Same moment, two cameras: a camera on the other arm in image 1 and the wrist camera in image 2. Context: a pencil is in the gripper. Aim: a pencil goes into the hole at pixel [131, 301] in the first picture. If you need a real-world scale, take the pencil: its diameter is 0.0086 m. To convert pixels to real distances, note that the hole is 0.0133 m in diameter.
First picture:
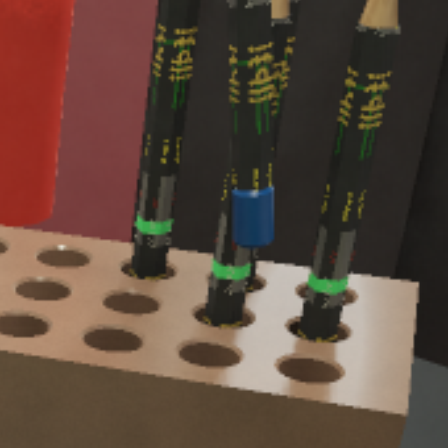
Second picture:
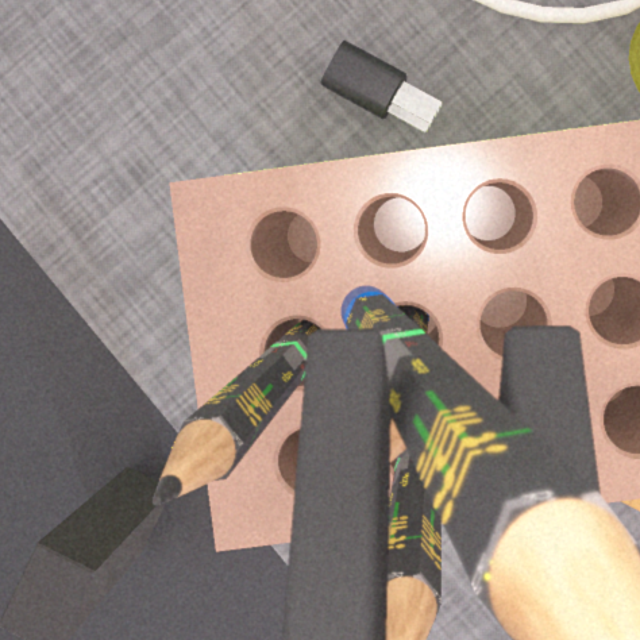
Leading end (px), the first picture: (254, 243)
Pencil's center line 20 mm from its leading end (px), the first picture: (252, 151)
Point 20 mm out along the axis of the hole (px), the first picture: (141, 219)
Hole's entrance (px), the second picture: (514, 325)
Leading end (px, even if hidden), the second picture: (365, 310)
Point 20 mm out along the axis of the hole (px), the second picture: (523, 341)
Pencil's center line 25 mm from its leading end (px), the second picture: (380, 330)
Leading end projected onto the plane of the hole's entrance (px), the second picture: (374, 296)
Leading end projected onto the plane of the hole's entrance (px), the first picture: (239, 333)
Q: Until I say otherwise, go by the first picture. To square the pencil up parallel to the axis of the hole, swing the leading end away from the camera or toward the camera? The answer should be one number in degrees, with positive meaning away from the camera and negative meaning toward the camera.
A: 1.9
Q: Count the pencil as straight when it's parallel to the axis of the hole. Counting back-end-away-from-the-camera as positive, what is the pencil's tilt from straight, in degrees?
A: 1.9 degrees
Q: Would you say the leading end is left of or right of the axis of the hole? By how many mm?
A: 25 mm right
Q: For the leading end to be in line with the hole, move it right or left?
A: Left
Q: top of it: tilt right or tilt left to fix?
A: right
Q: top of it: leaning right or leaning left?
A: left
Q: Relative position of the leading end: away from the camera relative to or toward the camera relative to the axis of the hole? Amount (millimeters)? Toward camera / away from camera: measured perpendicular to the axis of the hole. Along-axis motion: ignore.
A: 12 mm toward
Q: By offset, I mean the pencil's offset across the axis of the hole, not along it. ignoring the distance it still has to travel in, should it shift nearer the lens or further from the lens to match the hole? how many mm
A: further from the lens, 12 mm
